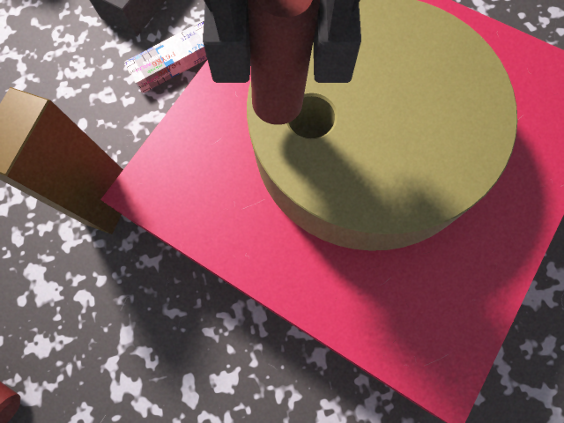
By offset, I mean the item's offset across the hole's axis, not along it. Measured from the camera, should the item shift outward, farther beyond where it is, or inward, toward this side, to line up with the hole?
Outward
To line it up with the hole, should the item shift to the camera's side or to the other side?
the other side
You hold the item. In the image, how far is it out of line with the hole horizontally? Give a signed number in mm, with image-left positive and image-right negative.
+13 mm
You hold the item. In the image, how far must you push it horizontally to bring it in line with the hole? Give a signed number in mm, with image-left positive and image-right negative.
-13 mm
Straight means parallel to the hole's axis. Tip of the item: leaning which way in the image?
Left
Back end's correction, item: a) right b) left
b
